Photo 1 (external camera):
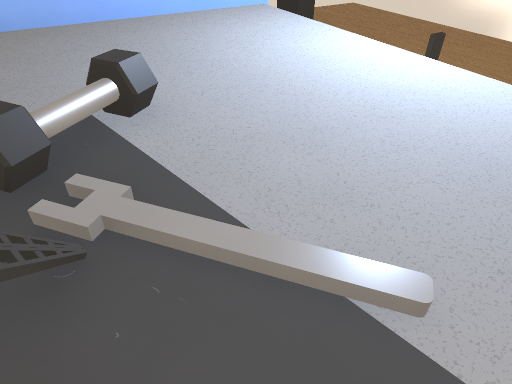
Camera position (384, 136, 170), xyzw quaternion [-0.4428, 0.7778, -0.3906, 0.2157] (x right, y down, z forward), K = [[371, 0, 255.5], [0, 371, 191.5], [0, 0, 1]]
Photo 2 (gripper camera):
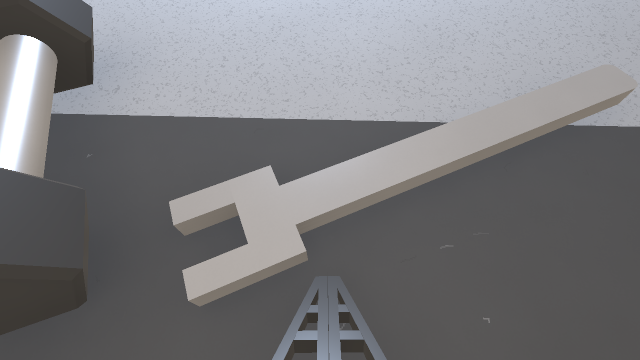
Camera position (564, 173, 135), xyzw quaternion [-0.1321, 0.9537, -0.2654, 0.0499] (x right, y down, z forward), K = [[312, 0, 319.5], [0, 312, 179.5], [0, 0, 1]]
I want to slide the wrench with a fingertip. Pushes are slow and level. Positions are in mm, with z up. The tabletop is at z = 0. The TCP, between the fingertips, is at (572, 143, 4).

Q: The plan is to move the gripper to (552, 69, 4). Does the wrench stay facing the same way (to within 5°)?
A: No.

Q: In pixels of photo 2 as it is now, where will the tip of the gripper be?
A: (405, 150)

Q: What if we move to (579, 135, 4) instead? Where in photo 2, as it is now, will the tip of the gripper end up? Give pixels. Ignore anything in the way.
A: (318, 257)

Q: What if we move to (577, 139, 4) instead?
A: (320, 267)
